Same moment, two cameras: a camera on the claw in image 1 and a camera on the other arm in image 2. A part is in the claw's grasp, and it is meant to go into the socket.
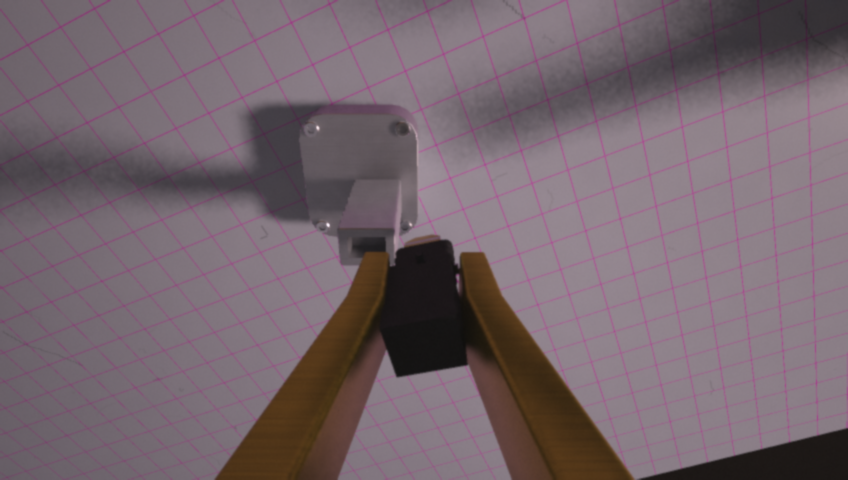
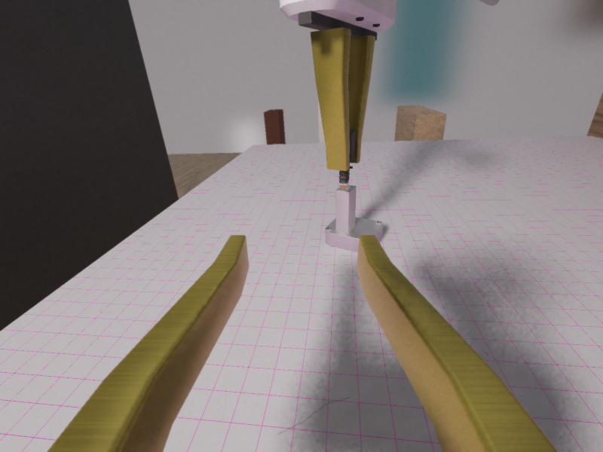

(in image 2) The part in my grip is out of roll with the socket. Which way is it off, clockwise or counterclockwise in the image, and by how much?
Counterclockwise, by 13°.
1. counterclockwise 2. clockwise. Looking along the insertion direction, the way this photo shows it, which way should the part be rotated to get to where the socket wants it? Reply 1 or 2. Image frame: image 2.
2
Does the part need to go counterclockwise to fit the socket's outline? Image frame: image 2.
No
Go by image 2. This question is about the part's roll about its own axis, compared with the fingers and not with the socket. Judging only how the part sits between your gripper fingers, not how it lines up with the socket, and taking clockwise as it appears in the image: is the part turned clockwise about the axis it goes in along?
No
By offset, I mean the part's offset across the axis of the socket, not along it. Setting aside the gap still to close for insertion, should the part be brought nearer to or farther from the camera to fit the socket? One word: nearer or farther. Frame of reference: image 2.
farther
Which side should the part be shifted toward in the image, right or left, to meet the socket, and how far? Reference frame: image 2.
Right, 1.7 mm
